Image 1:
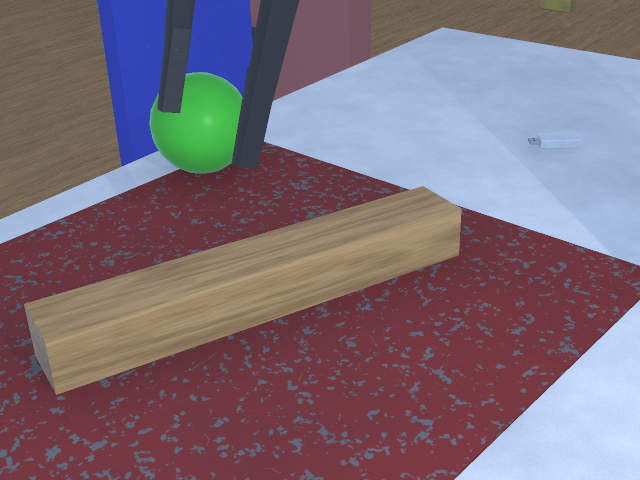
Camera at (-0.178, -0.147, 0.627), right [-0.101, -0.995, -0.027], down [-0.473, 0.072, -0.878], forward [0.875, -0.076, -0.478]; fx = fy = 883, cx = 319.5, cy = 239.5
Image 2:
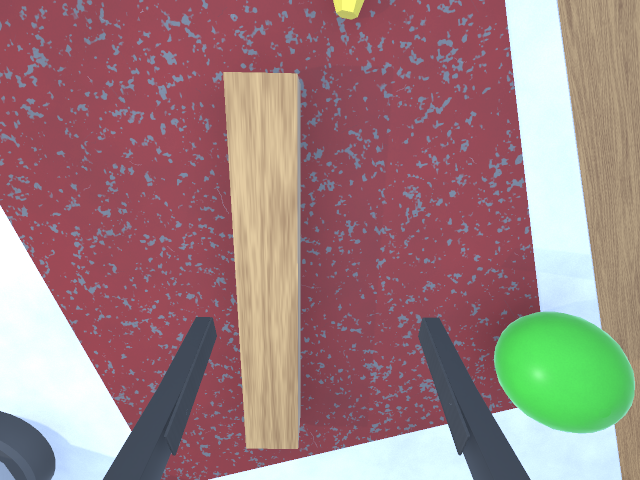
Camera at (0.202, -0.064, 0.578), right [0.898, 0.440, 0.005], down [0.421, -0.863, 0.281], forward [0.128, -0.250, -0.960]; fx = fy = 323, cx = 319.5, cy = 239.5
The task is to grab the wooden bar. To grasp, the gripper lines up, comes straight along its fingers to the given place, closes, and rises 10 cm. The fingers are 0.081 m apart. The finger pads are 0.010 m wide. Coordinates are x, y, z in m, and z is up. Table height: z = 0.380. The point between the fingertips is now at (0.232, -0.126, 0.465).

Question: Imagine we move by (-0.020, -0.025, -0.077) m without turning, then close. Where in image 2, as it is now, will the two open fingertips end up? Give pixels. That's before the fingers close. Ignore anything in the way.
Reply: (208, 280) and (336, 280)

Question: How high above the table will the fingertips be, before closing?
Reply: 0.009 m

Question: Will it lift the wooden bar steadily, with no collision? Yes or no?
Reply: Yes

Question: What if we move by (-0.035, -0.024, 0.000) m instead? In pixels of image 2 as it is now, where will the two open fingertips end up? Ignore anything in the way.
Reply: (109, 340) and (312, 340)

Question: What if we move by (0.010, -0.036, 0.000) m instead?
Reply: (207, 403) and (396, 403)

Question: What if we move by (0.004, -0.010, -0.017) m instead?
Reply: (227, 326) and (404, 326)

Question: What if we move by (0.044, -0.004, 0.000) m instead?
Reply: (311, 374) and (506, 374)

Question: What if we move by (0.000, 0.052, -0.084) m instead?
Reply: (288, 182) and (422, 183)

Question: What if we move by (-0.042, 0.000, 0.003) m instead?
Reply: (106, 287) and (325, 287)

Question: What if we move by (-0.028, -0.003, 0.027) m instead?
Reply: (99, 345) and (363, 346)
